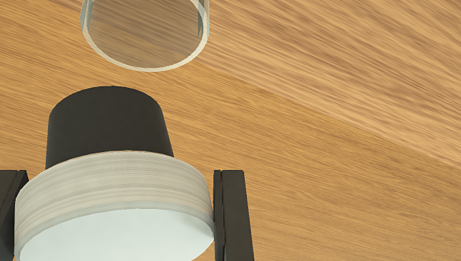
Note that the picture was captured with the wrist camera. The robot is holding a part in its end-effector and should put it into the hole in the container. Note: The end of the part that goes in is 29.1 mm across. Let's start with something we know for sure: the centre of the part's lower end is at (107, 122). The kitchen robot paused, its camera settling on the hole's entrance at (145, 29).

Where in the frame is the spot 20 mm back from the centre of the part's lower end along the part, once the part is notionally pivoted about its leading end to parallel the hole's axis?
(98, 198)
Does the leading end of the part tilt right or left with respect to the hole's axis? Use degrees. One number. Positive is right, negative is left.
-10
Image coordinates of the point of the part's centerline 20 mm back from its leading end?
(114, 196)
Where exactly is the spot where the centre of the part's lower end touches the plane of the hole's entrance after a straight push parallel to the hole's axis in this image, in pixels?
(116, 43)
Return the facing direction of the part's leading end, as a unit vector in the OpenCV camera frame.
[-0.17, -0.85, 0.50]
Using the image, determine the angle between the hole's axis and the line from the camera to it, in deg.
45
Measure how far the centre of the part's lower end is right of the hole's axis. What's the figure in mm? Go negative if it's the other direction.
-7
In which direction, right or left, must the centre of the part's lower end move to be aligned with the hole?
right
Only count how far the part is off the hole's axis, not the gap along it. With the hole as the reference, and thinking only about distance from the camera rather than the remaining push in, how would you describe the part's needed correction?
Closer to the camera
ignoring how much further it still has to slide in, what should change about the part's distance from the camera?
make it closer
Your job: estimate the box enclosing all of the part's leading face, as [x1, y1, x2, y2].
[48, 86, 163, 153]
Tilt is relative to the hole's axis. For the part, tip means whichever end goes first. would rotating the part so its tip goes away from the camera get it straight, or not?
no
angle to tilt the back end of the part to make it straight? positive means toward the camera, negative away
-2°
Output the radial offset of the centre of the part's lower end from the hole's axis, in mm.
10
